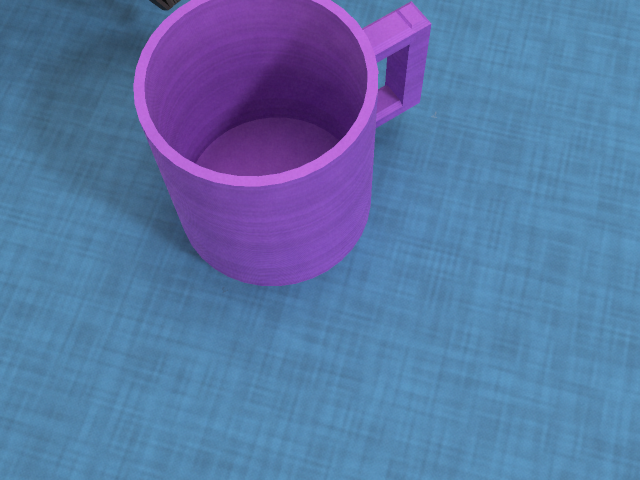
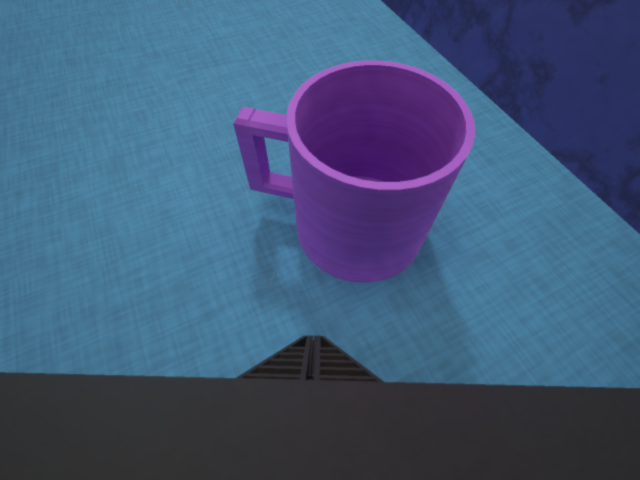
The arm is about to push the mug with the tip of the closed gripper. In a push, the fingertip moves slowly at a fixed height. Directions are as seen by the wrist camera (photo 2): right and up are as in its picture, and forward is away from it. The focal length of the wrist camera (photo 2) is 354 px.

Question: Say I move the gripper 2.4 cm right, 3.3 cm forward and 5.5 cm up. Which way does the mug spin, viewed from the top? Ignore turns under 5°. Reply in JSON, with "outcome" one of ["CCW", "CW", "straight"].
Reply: {"outcome": "CCW"}

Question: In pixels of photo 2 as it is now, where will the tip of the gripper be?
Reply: (361, 218)

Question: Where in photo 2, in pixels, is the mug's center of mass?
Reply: (355, 186)

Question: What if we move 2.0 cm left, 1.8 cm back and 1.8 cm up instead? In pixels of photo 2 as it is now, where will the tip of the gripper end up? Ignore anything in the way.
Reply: (259, 308)

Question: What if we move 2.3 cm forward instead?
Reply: (314, 328)

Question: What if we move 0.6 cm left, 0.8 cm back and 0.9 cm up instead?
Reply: (299, 324)
